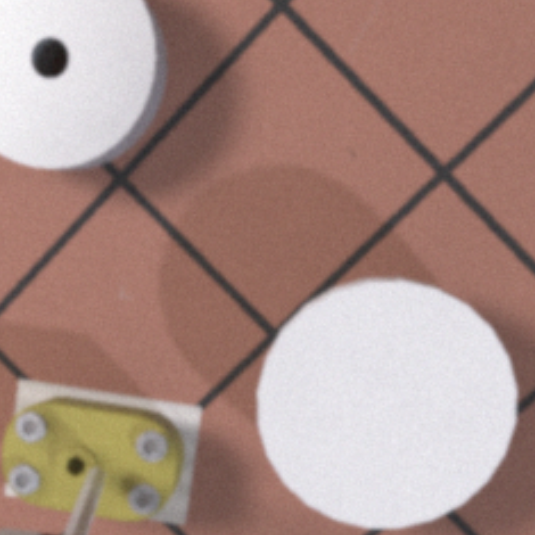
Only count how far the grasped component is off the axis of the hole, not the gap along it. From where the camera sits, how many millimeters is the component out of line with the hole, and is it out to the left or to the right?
5 mm, to the right
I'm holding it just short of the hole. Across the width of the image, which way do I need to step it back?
To the left.
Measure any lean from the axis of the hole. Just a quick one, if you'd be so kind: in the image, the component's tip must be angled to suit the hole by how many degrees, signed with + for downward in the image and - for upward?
+4°
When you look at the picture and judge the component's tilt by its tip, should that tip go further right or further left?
The tip should go further right.
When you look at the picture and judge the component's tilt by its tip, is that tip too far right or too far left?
The tip is too far left.
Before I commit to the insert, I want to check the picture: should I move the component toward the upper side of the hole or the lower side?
Move it toward the upper side in the picture.
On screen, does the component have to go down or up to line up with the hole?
Up
